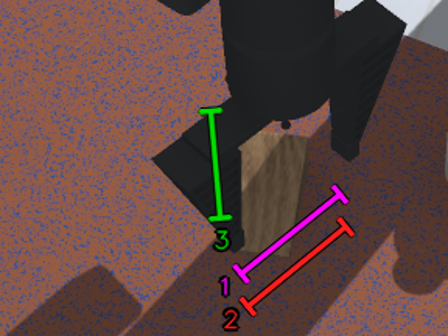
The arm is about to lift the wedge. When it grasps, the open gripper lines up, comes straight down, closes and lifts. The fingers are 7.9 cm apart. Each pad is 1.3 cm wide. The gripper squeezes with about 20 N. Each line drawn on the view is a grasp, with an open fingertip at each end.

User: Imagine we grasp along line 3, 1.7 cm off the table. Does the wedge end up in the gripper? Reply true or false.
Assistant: false
